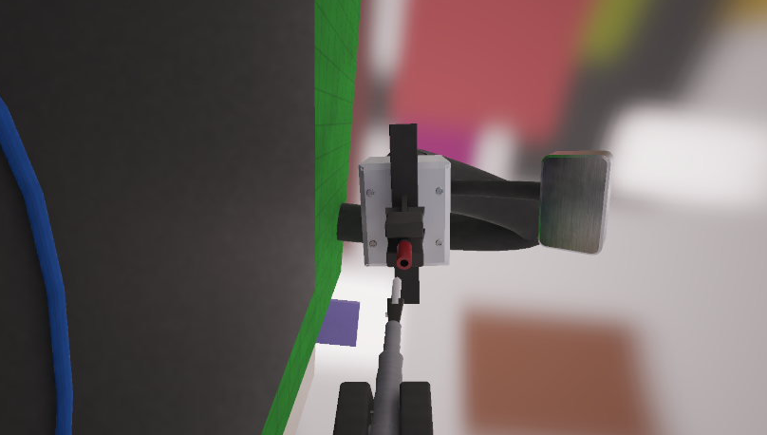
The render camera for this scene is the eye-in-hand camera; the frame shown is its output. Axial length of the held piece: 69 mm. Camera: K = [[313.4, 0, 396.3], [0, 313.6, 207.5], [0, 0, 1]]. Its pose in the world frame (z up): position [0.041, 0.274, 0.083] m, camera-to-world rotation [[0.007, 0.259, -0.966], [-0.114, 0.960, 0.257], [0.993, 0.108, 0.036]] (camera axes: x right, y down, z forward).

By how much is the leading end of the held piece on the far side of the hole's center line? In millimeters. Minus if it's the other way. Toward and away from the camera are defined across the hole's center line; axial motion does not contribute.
0.1
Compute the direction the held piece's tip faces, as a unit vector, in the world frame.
[-0.98, -0.21, 0.04]
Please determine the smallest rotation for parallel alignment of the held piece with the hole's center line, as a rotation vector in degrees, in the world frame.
[0, -1, -2]
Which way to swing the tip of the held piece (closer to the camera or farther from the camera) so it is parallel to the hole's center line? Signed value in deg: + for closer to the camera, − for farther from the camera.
-2.4
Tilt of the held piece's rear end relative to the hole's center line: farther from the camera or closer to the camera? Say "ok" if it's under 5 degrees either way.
ok
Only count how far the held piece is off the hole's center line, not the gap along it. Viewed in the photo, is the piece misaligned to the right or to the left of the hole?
Left
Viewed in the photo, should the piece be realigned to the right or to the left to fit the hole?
Right
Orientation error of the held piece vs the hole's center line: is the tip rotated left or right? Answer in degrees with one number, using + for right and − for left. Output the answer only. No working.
1.3
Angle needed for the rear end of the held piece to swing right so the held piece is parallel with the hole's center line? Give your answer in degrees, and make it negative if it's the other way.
1.3
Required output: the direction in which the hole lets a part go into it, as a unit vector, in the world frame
[-0.99, -0.16, 0.02]
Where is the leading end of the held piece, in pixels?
[397, 279]
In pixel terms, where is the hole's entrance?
[404, 263]
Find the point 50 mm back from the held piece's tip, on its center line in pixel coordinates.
[387, 398]
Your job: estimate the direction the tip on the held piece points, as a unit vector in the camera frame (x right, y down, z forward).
[0.05, -0.45, 0.89]
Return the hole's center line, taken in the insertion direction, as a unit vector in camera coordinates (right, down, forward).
[0.03, -0.41, 0.91]
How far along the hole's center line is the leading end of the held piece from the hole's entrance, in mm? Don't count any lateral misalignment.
11.5 mm
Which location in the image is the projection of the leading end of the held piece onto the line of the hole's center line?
[404, 279]
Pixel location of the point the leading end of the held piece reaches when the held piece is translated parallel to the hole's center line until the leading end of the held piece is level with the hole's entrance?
[397, 263]
